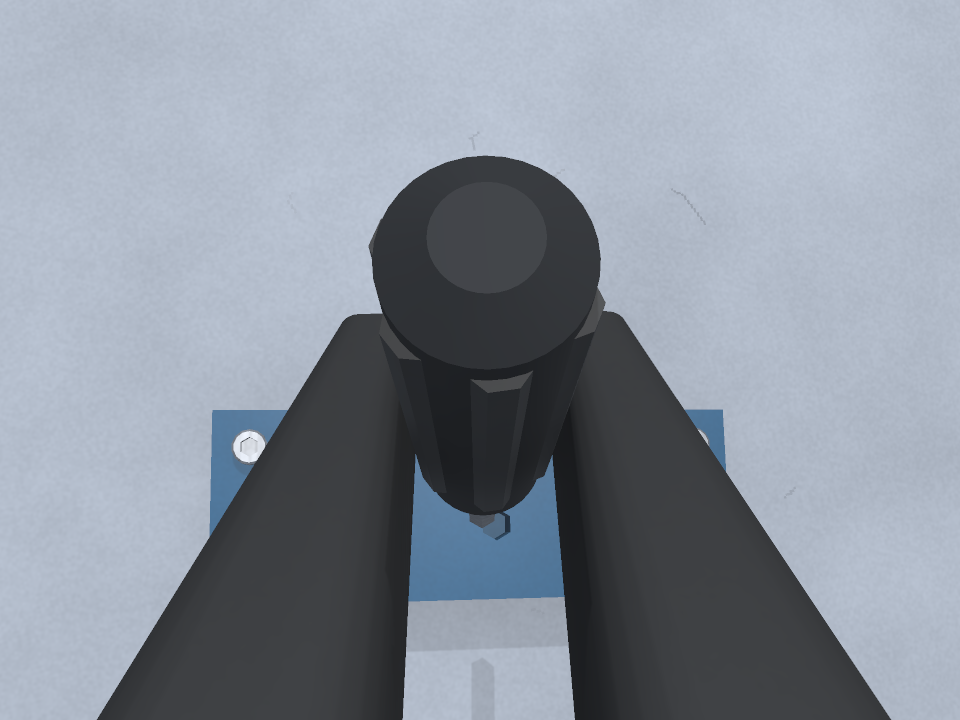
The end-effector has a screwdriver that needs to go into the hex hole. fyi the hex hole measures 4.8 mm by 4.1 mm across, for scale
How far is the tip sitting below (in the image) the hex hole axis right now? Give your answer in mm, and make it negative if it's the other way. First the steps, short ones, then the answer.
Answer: Tip at (481, 514), hex hole at (496, 524)
Gap along the axis ≈ 12.2 mm
Pushed straight in, it lands at (469, 515)
Its miss has a component of 8.8 px up in the image
Scale that way ≈ 6.77 px/mm
Offset = 8.8 / 6.77 = 1.3 mm
=> -1.3
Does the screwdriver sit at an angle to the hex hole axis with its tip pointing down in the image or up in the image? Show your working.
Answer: Tip at (481, 514)
50 mm back along its center line: (483, 439)
If it were straight, that would be at (563, 507)
The difference has a component of 67.1 px up in the image
At about 11.02 px/mm, that's 67.1 / 11.02 = 6.1 mm
Its back end leans asin(6.1 / 50) = 7° that way, so its tip points down in the image
=> Down
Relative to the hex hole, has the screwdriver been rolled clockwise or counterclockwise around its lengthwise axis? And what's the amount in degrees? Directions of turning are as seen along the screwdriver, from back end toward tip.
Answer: 1° clockwise
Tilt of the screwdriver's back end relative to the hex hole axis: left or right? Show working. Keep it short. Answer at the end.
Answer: Tip at (481, 514)
50 mm back along its center line: (483, 439)
If it were straight, that would be at (563, 507)
The difference has a component of 78.4 px left
At about 10.78 px/mm, that's 78.4 / 10.78 = 7.3 mm
Its back end leans asin(7.3 / 50) = 8° that way, so its tip points right
=> Left
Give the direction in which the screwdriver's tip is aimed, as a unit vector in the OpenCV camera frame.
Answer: [0.00, 0.28, 0.96]
